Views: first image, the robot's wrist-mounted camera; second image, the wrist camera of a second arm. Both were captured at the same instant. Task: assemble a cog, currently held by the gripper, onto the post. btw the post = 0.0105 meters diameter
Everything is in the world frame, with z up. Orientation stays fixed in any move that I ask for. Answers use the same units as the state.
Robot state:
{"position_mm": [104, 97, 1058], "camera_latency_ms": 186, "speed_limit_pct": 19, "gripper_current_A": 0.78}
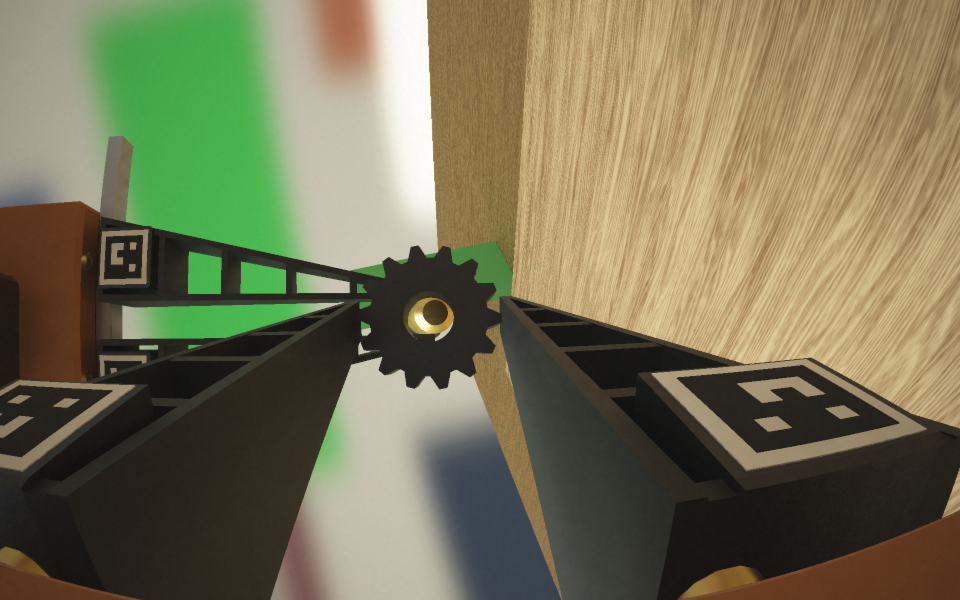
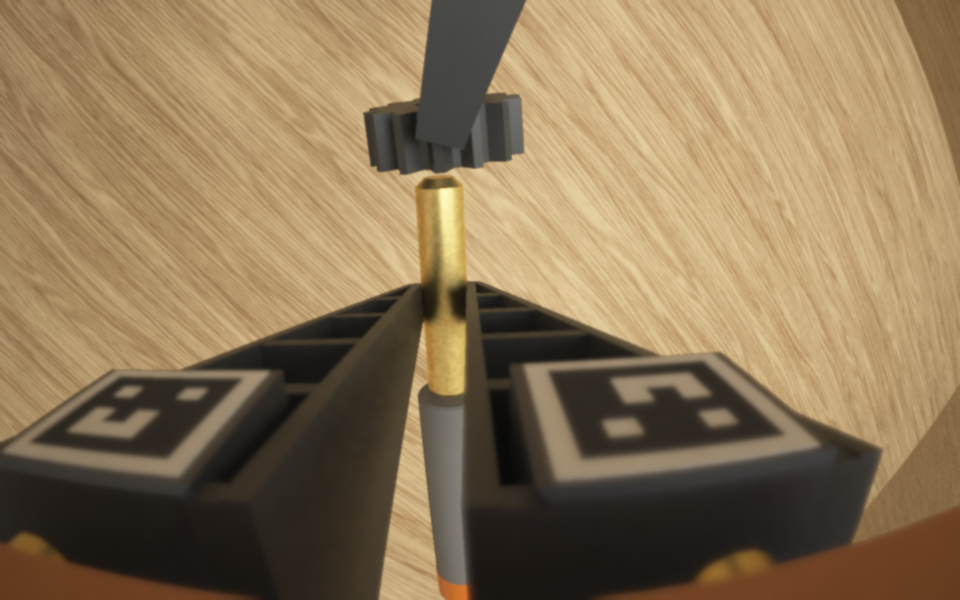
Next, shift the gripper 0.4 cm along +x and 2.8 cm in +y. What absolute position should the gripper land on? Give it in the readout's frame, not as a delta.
[108, 125, 1058]
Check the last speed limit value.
19%
